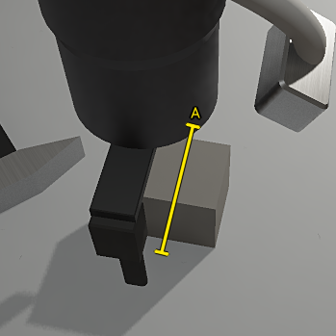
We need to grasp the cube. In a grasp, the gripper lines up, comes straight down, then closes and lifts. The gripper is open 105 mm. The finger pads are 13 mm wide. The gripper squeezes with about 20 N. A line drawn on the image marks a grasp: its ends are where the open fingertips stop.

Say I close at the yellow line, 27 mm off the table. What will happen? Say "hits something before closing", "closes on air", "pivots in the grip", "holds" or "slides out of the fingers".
holds
